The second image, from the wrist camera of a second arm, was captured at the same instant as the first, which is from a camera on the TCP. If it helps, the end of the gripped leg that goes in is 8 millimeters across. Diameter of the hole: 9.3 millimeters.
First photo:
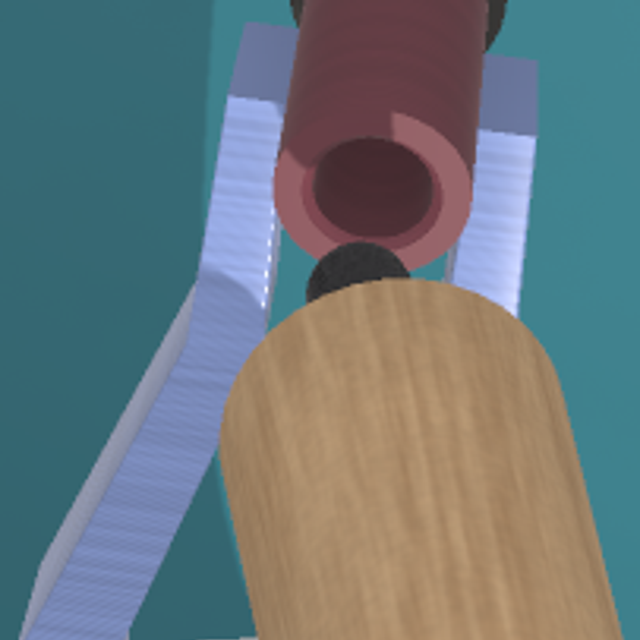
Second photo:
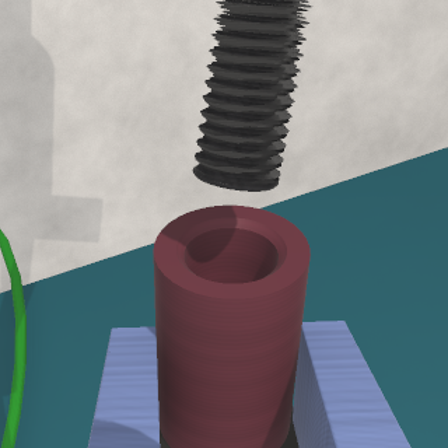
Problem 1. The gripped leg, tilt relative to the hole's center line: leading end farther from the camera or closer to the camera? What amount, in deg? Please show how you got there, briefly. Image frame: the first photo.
If it were straight, the gripped leg would be seen about 41° from end-on
It's seen about 25° from end-on
Its back end leans 41 - 25 = 16° closer to the camera, so its leading end points farther from the camera
Final answer: farther, 16°

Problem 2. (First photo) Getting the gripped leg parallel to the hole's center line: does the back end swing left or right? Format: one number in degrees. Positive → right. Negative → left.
-9

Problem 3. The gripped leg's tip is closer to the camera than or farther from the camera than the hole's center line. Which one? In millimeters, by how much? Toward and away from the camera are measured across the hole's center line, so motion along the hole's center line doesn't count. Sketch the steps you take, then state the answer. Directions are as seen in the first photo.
The first photo: leading end at [358, 290], hole at [371, 195]
The second photo: leading end at [235, 179], hole at [231, 249]
Let g be the gap along the axis, d the offset away from the first photo's camera, and s the offset to the right in the first photo
s ≈ -0.1 mm
In the first photo it looks 6.7 mm out along the axis: 0.62 g + 0.79 d = 6.7
In the second photo it looks 6.2 mm out along the axis: 0.8 g - 0.59 d + 0.07 s = 6.2
Solving: g = 8.9 mm, d = 1.5 mm
Final answer: farther, 1.5 mm
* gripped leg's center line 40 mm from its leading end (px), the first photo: [425, 581]
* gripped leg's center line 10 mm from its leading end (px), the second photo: [254, 63]
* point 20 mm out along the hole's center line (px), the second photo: [240, 51]
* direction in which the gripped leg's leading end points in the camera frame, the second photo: [-0.12, 0.89, 0.43]
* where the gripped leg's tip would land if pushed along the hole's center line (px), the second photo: [231, 259]
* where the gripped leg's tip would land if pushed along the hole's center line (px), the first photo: [368, 212]

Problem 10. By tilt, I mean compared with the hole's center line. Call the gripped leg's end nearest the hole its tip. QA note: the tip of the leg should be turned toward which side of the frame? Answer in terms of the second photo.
Right

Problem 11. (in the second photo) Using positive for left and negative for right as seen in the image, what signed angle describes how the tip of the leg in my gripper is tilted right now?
7°
